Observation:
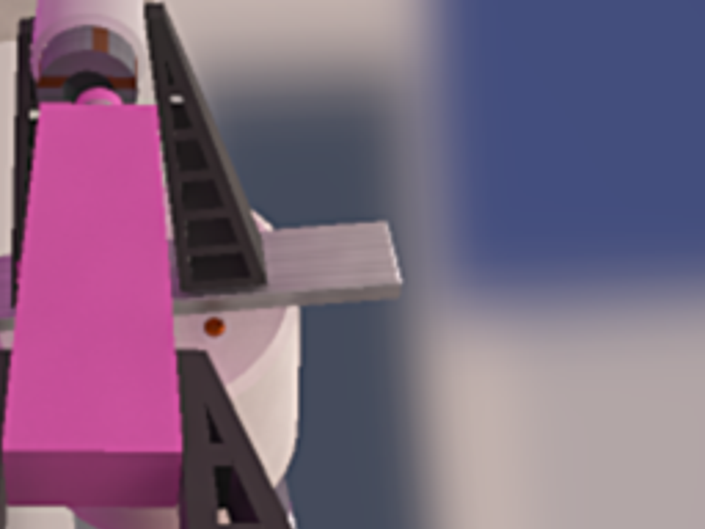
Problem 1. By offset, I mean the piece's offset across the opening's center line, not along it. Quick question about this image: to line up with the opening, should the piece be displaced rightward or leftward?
It should be displaced leftward.

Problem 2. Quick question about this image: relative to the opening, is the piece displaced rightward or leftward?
It's displaced rightward.

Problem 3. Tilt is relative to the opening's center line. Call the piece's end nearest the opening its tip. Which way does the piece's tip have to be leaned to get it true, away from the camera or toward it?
Toward
